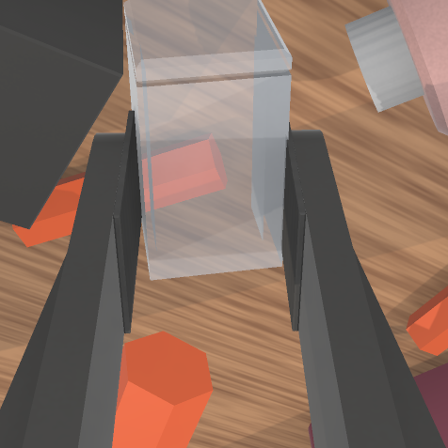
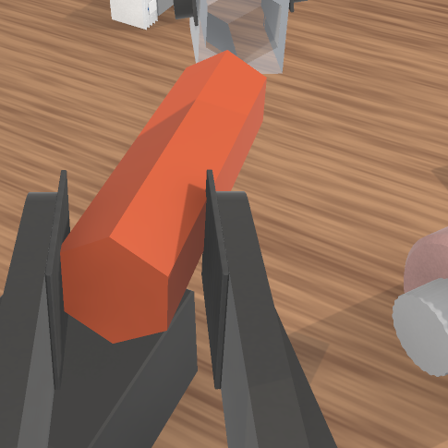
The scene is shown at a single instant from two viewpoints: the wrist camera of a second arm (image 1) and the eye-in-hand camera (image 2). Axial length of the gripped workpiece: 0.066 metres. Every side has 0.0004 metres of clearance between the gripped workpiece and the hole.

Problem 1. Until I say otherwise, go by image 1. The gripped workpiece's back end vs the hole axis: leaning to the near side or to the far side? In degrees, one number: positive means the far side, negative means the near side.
0

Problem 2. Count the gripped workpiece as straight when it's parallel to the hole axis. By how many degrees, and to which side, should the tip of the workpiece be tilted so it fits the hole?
19° to the left

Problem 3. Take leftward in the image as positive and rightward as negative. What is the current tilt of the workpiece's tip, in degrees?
-19°

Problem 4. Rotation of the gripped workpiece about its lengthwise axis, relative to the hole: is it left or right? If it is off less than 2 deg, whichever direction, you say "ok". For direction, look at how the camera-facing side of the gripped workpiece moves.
ok

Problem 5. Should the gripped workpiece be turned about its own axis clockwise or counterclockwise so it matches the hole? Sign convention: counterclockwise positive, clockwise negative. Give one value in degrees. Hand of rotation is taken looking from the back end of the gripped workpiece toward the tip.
0
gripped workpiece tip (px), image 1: x=168, y=366
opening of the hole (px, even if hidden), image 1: x=205, y=228
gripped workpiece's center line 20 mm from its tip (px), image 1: x=139, y=436
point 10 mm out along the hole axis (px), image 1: x=206, y=277
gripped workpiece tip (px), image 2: x=224, y=94
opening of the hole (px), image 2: x=243, y=26
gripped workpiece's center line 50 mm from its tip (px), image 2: x=146, y=231
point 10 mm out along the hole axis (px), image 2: x=248, y=42
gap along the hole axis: 32.4 mm
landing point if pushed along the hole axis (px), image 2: x=211, y=37
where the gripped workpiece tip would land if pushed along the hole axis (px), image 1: x=160, y=224
